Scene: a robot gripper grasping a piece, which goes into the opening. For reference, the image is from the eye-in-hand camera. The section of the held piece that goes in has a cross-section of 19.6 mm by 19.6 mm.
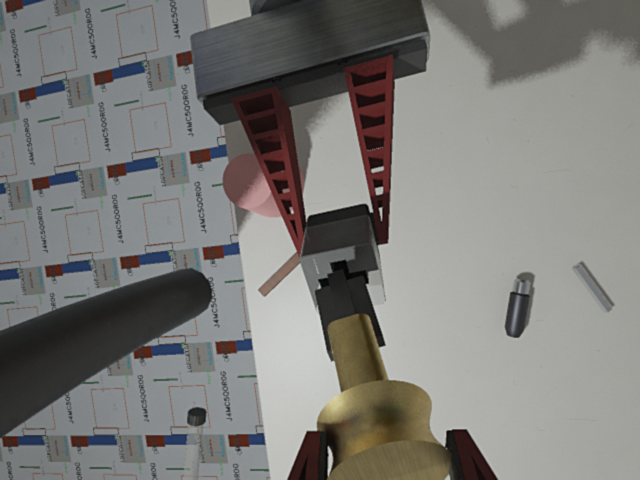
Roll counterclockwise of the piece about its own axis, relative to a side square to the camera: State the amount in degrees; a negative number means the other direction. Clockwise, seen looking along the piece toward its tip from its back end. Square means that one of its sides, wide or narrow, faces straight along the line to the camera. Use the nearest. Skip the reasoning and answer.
3
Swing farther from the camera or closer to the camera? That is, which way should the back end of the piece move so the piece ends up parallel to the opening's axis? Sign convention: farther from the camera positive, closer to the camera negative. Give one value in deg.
-11
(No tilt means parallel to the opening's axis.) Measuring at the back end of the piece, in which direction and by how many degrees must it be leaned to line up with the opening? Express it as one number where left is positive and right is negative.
+12°
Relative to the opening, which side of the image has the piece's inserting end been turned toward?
Left
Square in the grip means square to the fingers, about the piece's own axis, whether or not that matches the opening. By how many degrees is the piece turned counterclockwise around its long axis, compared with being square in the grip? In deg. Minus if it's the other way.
10
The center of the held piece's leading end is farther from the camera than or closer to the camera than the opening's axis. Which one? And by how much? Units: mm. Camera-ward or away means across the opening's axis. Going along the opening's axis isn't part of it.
closer, 4.9 mm
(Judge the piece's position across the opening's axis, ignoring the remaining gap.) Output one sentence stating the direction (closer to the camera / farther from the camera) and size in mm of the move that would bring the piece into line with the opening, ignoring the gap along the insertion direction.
Move it 4.9 mm farther from the camera.
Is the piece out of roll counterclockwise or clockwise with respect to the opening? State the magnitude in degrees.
counterclockwise, 1 degree
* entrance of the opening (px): (343, 281)
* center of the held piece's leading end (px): (340, 287)
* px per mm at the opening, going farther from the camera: 2.0
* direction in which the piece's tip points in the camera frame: [-0.16, -0.62, 0.77]
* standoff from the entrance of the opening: 11.8 mm
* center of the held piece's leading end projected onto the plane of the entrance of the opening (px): (340, 271)
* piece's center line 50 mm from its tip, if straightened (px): (338, 388)
